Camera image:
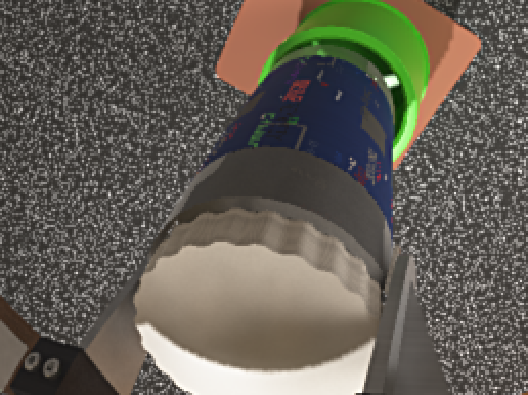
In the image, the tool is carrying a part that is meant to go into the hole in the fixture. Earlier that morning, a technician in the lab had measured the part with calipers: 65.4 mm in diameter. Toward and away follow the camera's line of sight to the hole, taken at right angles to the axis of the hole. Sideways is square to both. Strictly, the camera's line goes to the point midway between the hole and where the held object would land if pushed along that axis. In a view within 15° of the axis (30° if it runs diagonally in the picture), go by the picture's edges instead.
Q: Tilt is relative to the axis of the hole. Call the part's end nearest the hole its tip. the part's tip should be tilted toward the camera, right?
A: yes

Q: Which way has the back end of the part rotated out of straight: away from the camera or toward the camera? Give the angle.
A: Toward the camera, 6°

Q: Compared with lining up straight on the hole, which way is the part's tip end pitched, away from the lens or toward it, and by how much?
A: Away from the lens, 6°

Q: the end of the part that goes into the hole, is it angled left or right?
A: left

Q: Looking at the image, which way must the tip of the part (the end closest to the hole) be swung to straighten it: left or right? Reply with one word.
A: right

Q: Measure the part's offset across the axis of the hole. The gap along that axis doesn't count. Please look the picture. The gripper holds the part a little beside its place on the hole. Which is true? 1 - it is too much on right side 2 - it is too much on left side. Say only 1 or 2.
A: 2
